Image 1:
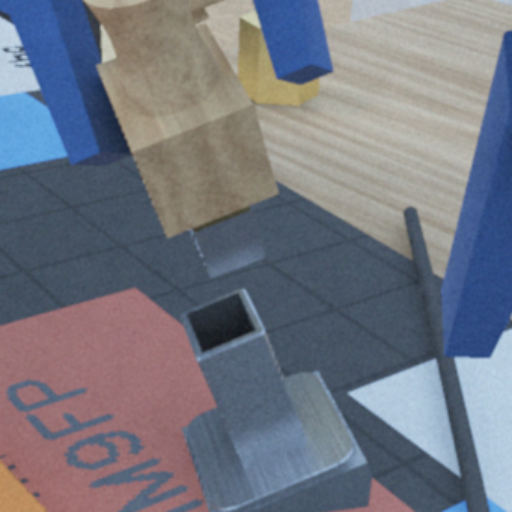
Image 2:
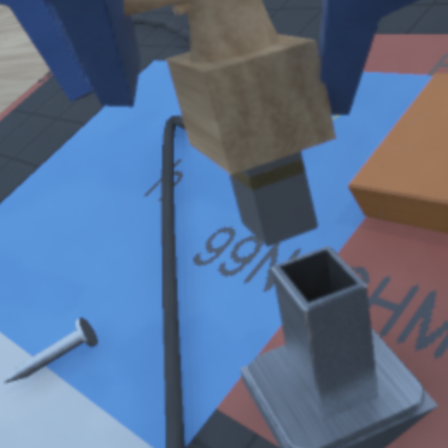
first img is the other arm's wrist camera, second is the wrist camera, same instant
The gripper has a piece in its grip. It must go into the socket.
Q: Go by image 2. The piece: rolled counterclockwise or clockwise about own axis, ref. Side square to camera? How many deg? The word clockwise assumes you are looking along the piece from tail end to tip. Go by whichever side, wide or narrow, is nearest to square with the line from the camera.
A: counterclockwise, 16°
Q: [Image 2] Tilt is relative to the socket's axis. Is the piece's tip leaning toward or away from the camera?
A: It's leaning toward the camera.
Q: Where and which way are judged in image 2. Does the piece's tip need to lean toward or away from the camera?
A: It needs to lean away from the camera.
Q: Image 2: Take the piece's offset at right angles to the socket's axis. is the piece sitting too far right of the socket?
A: no
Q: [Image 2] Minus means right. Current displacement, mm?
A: 5.4 mm
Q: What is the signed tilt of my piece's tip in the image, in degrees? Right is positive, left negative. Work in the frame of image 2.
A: 4°
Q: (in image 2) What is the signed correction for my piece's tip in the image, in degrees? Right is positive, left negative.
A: -4°
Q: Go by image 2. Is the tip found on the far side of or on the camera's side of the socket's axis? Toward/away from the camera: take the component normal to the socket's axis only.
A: camera's side
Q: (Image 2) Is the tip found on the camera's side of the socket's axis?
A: yes
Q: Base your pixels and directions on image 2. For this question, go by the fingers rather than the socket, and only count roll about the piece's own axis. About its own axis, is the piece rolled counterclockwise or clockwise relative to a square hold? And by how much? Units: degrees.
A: counterclockwise, 22°
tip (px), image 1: [227, 246]
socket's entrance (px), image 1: [220, 322]
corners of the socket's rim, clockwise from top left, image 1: [186, 314], [238, 292], [256, 330], [202, 353]
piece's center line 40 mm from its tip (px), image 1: [152, 31]
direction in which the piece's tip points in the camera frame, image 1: [0.21, 0.60, 0.77]
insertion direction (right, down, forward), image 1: [0.28, 0.71, 0.64]
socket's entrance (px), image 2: [317, 275]
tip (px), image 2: [279, 227]
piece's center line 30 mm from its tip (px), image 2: [237, 59]
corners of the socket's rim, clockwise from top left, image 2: [278, 266], [326, 249], [358, 284], [308, 303]
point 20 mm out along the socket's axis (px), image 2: [303, 180]
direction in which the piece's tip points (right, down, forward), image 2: [0.22, 0.92, 0.31]
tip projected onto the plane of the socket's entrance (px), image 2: [289, 287]
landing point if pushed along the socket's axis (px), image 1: [251, 307]
